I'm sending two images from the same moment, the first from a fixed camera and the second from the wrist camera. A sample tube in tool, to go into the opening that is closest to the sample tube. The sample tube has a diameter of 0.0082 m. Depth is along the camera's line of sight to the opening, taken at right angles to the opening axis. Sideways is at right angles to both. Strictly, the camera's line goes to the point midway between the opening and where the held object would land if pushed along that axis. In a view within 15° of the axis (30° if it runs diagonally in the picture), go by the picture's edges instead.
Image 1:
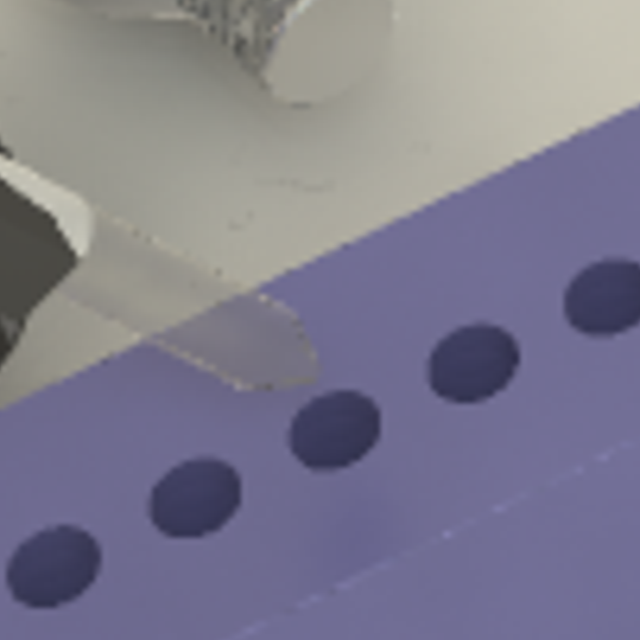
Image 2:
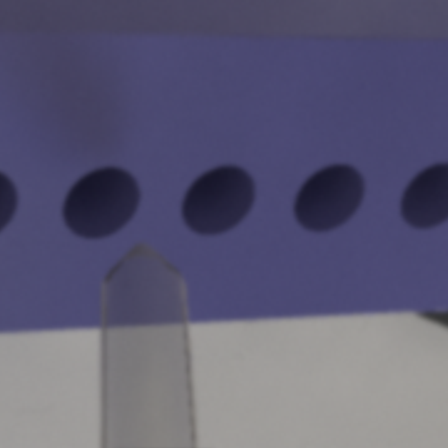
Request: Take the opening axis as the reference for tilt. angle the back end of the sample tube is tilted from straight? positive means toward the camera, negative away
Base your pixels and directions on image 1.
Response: +3°
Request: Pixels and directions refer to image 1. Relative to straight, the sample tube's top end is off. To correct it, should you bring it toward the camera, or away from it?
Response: away
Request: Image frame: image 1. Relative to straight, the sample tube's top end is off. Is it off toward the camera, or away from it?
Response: toward
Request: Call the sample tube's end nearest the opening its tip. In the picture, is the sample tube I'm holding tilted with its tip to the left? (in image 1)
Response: No
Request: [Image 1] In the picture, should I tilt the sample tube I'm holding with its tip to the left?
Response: Yes
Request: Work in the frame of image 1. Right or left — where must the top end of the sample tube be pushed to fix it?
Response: It must be pushed to the right.
